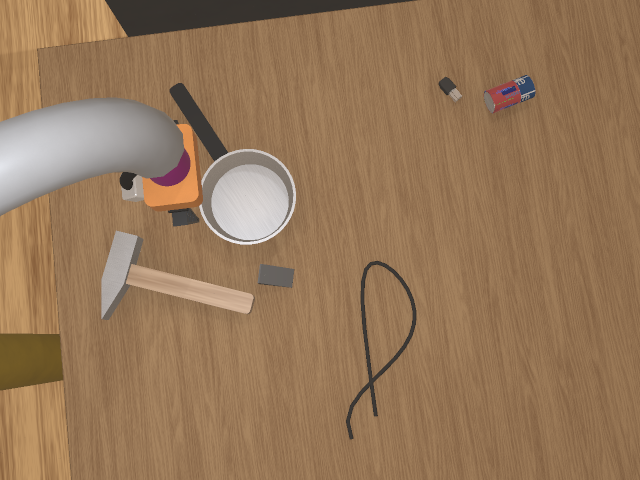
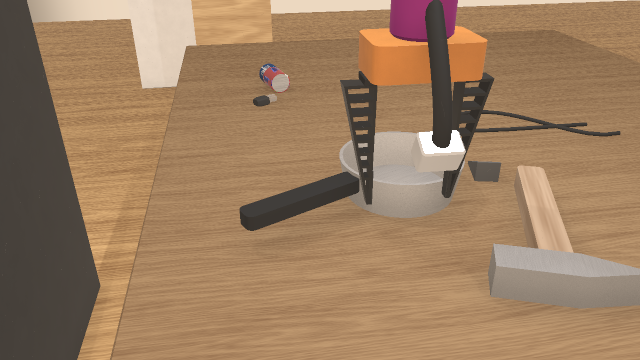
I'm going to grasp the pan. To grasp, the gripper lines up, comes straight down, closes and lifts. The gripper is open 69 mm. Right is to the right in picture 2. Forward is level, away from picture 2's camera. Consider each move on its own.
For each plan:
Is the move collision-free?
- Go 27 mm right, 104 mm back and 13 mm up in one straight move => Yes
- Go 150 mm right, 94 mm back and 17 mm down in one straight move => No
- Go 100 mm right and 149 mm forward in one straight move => No
